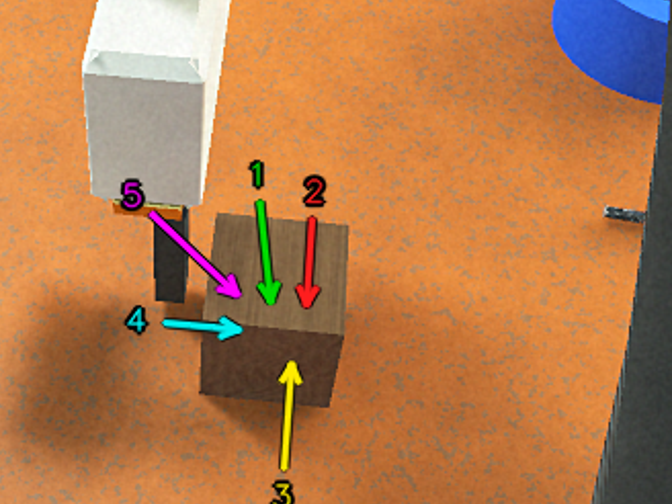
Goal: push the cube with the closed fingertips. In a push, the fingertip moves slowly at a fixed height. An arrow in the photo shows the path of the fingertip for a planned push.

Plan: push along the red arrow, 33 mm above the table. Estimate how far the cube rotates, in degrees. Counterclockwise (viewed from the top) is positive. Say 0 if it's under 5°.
-21

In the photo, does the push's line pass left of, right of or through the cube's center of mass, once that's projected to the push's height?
Right of it

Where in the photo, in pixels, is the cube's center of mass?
[273, 310]

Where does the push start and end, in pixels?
From [312, 219] to [306, 304]
